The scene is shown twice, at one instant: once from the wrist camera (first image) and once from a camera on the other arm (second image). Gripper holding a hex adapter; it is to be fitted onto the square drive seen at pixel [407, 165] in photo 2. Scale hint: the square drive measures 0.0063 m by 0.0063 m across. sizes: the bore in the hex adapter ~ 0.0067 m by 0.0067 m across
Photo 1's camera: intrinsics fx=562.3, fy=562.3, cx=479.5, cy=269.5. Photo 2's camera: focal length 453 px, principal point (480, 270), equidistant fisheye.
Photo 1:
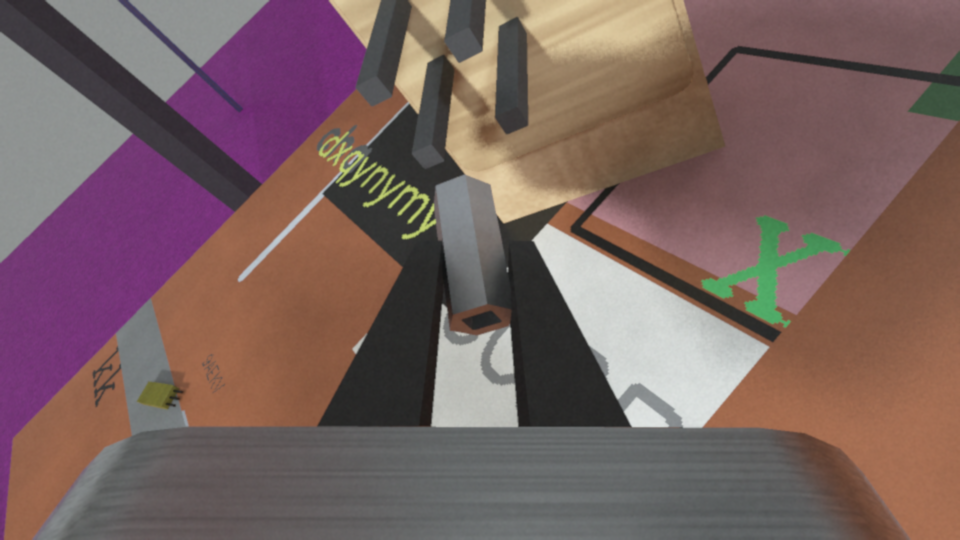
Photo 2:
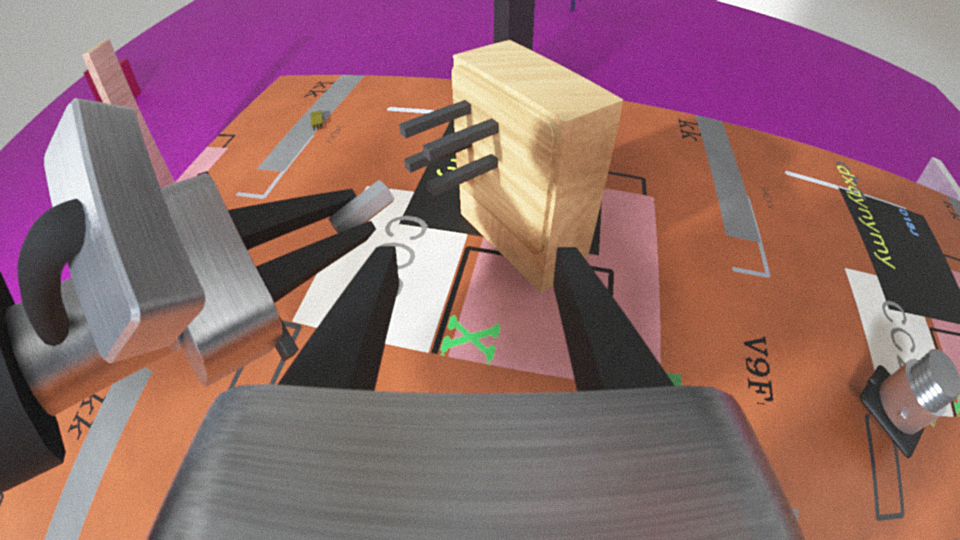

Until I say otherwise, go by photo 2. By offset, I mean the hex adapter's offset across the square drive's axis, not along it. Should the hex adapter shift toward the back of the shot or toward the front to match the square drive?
Toward the back

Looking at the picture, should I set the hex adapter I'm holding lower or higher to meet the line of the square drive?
higher

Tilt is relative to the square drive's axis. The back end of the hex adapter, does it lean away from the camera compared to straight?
Yes

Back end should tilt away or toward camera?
toward

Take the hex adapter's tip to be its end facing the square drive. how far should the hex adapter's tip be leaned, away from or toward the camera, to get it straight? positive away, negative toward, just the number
+2.6°

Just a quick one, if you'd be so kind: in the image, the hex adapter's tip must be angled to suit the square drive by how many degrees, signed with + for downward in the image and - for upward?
+12.3°
